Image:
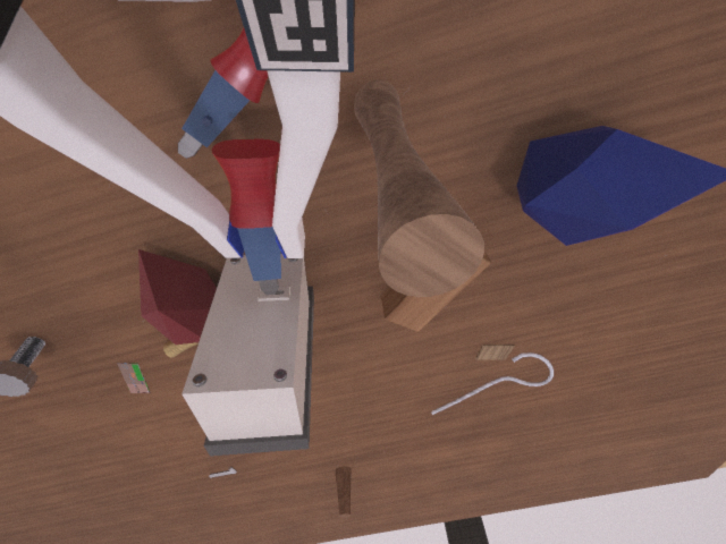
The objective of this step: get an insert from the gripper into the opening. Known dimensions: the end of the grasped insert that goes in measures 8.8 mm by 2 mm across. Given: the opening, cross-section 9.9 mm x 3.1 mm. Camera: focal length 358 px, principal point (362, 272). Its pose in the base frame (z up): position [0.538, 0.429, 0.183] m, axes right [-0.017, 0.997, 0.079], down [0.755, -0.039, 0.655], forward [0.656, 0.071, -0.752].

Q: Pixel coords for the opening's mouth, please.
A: (274, 292)
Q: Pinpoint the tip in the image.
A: (270, 293)
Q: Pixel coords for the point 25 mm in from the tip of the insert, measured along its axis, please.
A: (264, 255)
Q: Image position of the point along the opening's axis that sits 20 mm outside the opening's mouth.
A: (268, 262)
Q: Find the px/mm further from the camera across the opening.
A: 1.3
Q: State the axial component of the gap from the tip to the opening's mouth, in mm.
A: 3 mm
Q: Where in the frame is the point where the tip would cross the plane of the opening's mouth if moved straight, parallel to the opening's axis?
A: (271, 298)
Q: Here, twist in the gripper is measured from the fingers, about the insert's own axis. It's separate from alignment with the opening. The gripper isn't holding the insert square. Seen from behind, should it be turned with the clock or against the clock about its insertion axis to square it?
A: It should be turned with the clock.
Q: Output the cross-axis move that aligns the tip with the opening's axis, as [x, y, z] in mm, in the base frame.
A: [0.0, 1.0, -3.9]
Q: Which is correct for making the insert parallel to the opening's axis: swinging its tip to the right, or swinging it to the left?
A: Right
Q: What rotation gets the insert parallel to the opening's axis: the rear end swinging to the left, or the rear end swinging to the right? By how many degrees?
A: Left, 2°
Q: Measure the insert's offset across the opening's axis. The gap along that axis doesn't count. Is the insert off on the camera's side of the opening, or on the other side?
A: the camera's side
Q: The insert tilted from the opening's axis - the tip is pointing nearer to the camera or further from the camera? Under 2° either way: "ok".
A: Further
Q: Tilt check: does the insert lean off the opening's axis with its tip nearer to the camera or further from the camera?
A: Further
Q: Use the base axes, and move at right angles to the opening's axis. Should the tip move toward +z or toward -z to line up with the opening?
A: -z
